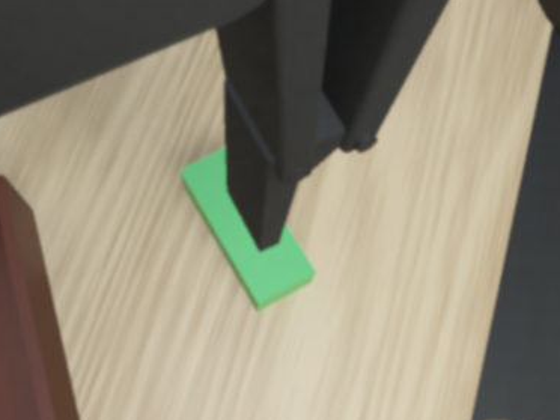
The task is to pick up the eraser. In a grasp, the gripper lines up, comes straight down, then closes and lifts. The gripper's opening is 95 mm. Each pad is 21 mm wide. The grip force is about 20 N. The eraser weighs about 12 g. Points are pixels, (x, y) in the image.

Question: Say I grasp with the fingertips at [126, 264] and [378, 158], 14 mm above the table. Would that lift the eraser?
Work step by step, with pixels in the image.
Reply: Way in: clear.
Between the pads: nothing. They close 2 mm short of it.
Answer: No.
